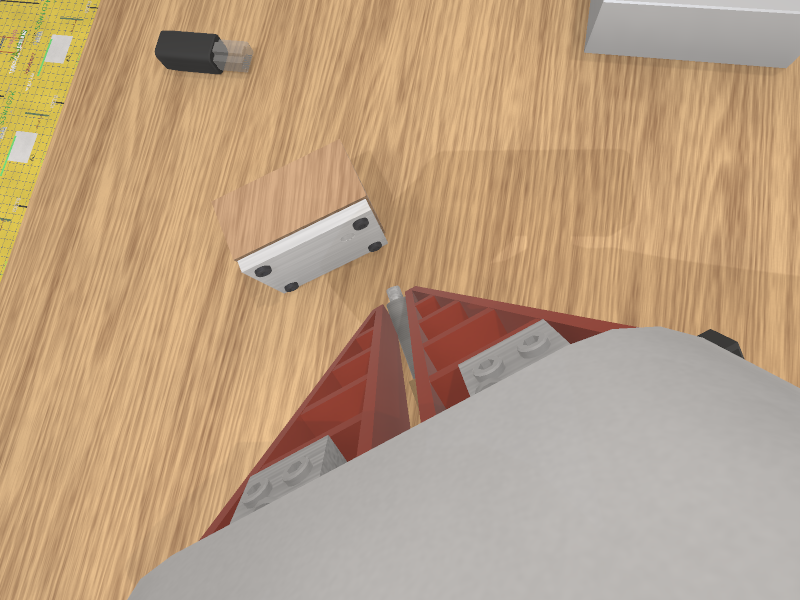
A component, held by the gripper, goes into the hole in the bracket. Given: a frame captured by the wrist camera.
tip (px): (392, 288)
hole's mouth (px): (347, 237)
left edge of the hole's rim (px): (340, 240)
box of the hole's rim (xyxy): [340, 233, 354, 241]
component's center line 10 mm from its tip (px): (402, 314)
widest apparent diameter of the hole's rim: 15 px
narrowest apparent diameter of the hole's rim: 6 px
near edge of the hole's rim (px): (346, 234)
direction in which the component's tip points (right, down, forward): [-0.35, -0.90, 0.27]
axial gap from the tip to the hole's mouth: 25 mm
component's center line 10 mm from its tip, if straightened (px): (404, 313)
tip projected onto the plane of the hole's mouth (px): (364, 228)
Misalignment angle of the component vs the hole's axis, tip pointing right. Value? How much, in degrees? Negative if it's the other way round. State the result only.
4.4
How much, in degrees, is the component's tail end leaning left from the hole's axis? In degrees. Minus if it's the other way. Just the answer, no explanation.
4.4
